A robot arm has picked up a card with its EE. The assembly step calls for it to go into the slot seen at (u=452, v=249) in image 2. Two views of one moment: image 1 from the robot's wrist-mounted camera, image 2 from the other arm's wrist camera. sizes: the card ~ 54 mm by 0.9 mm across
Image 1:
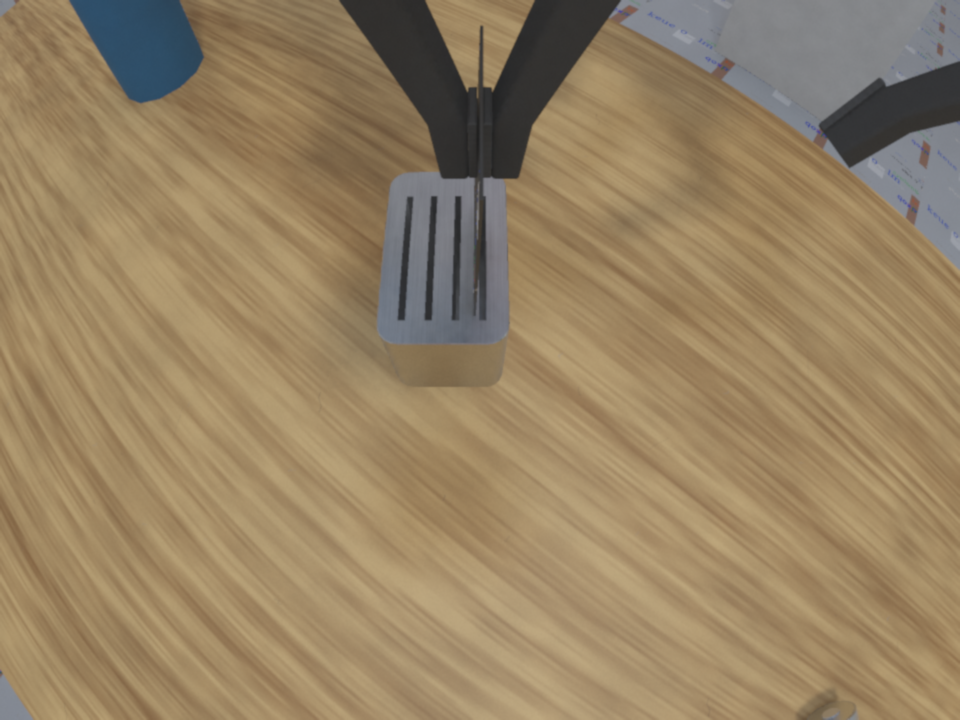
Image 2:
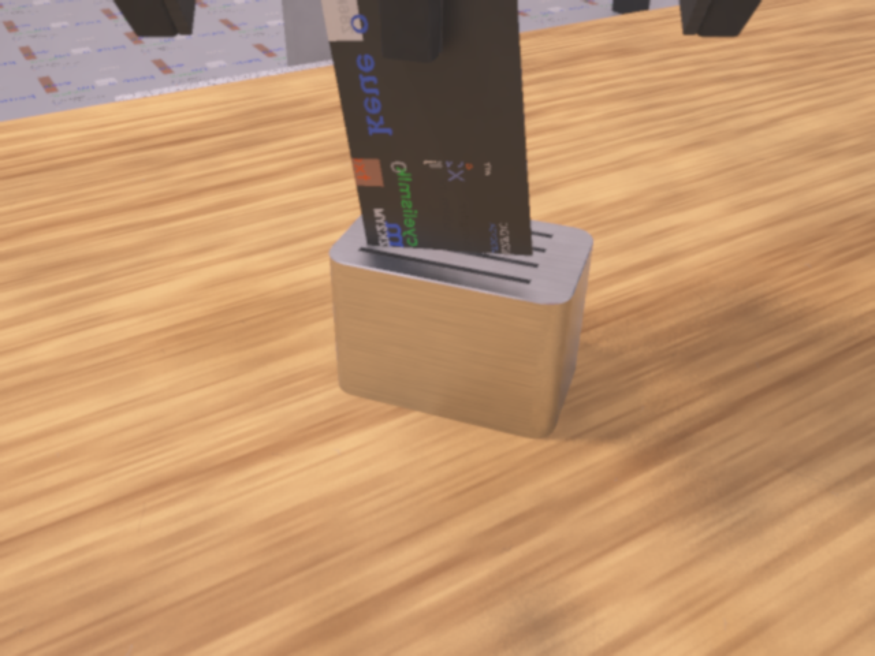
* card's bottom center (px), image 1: (474,247)
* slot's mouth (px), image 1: (456,253)
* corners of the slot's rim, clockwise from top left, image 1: (454,195), (461,195), (459,320), (451,320)
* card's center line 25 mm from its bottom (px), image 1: (476,217)
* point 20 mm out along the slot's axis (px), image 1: (455,224)
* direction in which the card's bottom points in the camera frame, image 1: [-0.03, 0.21, 0.98]
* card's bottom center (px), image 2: (447,250)
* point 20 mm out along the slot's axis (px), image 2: (454,192)
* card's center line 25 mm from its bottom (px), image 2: (437,175)
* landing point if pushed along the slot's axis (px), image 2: (446,260)
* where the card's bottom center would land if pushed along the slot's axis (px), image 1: (474,252)
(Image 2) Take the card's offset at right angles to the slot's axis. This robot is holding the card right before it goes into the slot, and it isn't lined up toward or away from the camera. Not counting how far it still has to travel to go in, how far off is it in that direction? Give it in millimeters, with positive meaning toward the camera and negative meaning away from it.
+6.7 mm
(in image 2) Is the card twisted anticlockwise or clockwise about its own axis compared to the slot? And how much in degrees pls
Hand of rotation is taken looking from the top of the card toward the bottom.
0°
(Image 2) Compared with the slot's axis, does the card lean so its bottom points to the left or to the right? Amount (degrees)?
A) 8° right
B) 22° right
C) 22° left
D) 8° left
A
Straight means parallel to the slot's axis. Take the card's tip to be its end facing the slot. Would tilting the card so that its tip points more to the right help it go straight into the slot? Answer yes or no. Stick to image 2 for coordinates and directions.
no
